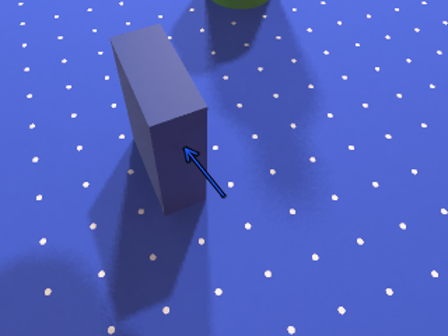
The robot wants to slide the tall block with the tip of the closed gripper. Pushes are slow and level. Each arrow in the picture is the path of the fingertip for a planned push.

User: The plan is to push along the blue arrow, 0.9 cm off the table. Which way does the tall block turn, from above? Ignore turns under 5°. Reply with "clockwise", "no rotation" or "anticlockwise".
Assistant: no rotation
